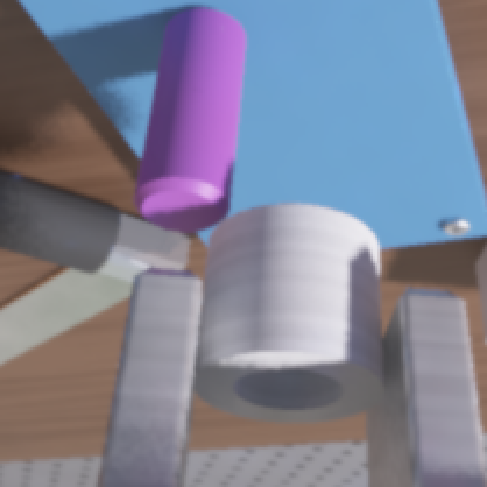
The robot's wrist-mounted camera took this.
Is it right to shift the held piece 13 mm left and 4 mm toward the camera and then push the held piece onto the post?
Yes. It's already straight, so go ahead.

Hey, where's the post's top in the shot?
(181, 212)

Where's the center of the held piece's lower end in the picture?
(293, 247)

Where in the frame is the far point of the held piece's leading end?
(285, 287)

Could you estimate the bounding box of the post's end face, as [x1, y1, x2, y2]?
[141, 190, 220, 232]

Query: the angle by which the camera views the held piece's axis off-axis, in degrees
60°

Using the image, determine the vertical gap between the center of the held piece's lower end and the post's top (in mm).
1 mm

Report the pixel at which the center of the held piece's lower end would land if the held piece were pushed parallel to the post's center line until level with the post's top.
(293, 238)

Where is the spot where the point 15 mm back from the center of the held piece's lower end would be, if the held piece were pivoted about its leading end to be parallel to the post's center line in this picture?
(288, 374)
